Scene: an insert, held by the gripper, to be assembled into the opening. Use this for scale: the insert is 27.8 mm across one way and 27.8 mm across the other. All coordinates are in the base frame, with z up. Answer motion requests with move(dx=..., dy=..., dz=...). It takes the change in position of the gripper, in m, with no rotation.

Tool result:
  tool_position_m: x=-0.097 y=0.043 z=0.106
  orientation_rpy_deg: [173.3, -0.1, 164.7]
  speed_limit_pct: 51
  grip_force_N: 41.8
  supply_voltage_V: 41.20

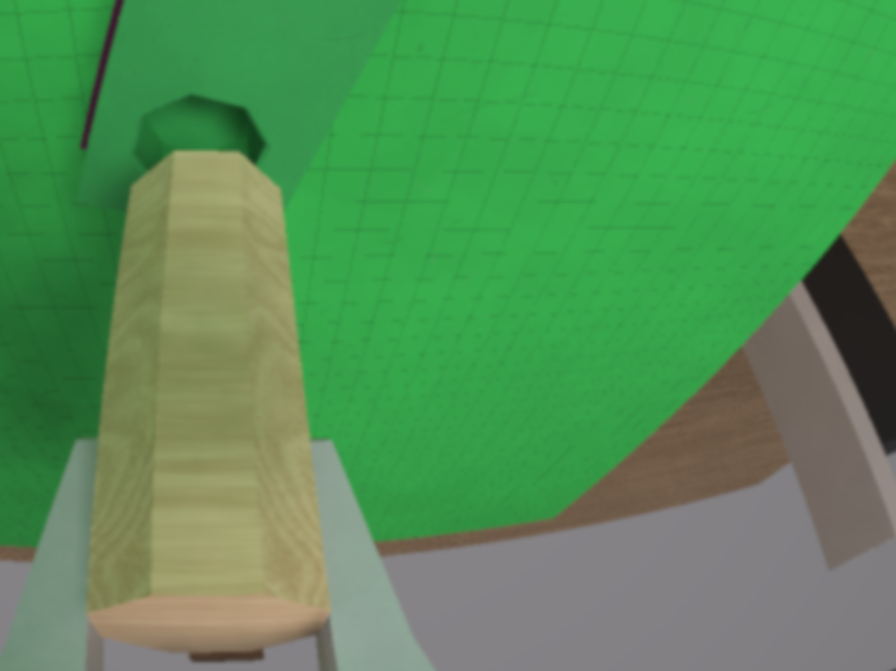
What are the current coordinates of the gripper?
x=-0.097 y=0.043 z=0.106

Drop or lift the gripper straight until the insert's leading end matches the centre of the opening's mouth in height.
move(dx=0.000, dy=0.000, dz=-0.026)

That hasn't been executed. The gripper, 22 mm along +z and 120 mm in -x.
move(dx=-0.120, dy=0.000, dz=0.022)
